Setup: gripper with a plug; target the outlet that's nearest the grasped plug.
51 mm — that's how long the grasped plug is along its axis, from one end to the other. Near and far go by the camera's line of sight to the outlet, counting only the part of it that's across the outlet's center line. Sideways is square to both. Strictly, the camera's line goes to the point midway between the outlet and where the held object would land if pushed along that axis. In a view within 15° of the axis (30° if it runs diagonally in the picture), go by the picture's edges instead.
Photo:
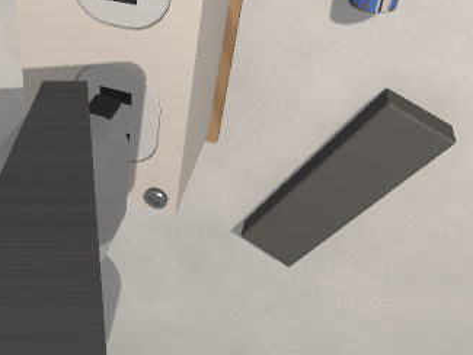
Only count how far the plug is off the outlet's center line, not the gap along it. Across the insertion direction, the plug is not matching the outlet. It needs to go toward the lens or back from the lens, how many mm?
Back from the lens, 2.0 mm.

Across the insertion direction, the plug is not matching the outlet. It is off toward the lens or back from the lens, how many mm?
Toward the lens, 2.0 mm.
